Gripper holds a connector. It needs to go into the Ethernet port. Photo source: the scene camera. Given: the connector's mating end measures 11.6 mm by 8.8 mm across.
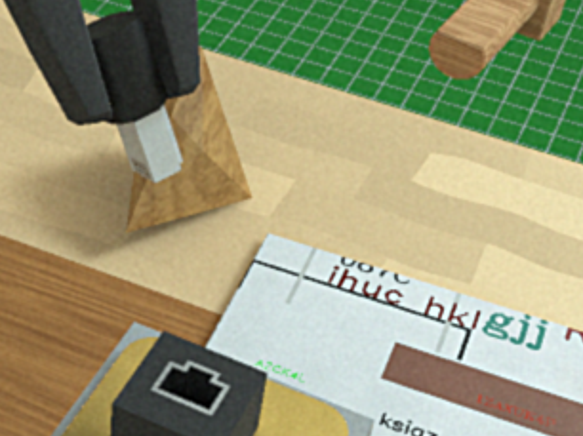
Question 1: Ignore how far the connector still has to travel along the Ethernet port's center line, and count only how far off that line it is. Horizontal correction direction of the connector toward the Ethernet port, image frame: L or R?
R
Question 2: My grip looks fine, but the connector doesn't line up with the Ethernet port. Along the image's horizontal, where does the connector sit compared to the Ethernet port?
To the left of it.
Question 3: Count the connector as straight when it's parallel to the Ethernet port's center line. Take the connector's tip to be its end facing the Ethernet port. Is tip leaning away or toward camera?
toward
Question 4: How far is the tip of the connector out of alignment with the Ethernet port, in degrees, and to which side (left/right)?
22 degrees, right
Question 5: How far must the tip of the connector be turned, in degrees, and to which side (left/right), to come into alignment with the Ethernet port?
22 degrees, left
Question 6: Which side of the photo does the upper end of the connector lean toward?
The left.
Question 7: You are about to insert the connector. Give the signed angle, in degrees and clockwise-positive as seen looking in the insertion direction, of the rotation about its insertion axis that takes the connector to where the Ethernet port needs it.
-34°
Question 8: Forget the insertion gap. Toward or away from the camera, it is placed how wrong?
Too far away from the camera
